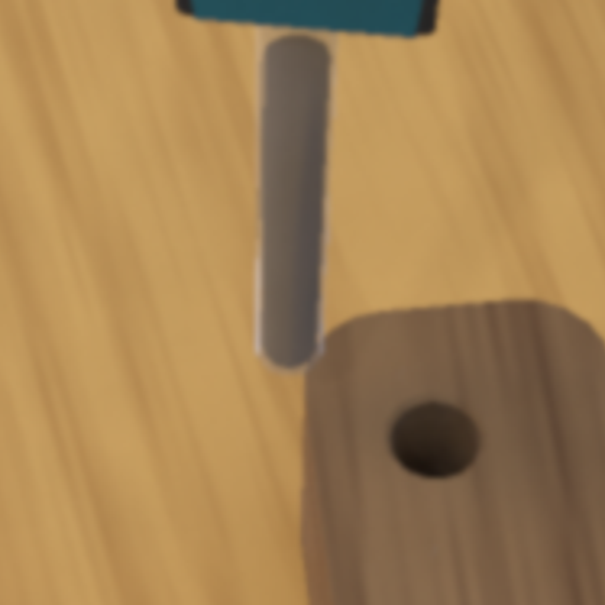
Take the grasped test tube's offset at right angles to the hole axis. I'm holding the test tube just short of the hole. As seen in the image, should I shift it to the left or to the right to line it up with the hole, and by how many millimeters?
To the right, 20.1 mm
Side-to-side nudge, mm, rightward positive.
20.1 mm
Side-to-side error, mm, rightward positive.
-20.1 mm
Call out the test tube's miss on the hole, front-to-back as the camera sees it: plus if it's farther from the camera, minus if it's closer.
+1.6 mm
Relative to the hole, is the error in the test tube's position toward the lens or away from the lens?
Away from the lens
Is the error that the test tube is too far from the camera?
Yes
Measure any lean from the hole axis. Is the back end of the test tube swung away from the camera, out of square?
Yes
